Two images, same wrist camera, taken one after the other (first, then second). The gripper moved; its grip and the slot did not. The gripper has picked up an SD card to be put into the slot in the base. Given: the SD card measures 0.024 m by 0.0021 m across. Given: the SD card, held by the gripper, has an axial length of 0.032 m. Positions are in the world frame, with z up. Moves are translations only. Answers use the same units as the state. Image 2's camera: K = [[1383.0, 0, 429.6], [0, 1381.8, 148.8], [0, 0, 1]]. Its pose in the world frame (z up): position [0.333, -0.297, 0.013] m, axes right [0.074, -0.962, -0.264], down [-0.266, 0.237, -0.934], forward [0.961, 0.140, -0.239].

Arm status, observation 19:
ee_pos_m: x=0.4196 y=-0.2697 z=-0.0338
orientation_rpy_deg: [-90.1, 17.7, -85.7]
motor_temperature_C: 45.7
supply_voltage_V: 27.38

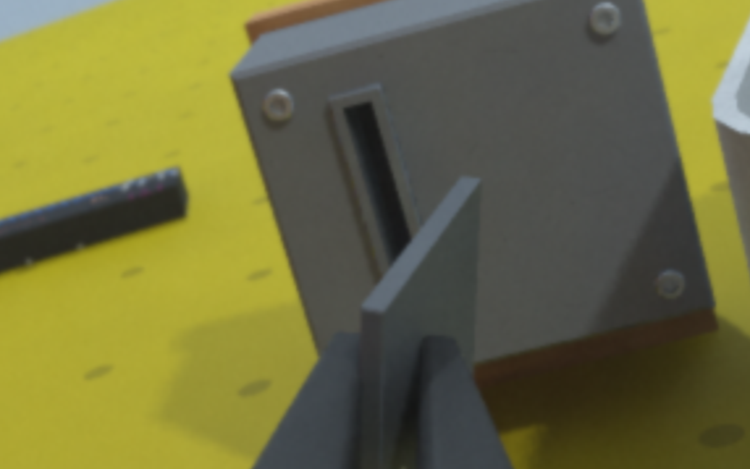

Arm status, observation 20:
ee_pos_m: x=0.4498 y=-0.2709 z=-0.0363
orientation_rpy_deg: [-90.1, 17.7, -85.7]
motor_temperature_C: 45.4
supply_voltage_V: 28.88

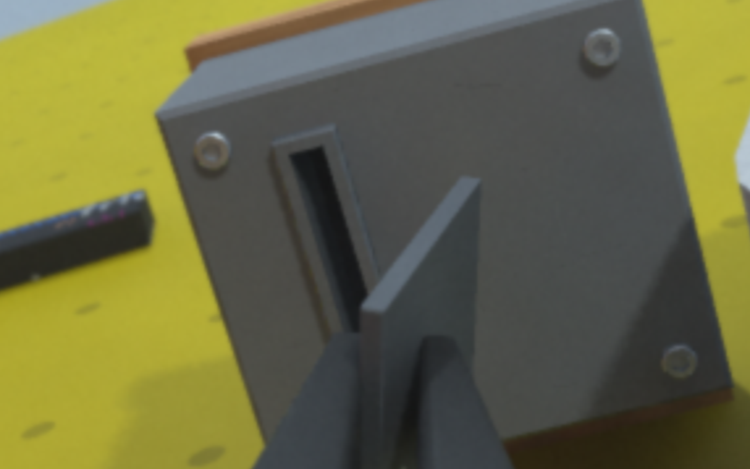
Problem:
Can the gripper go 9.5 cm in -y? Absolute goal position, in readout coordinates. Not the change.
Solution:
x=0.4498 y=-0.3659 z=-0.0363

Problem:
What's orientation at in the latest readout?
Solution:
[-90.1, 17.7, -85.7]

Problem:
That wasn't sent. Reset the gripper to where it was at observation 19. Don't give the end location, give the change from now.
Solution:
x=-0.0302 y=0.0012 z=0.0025
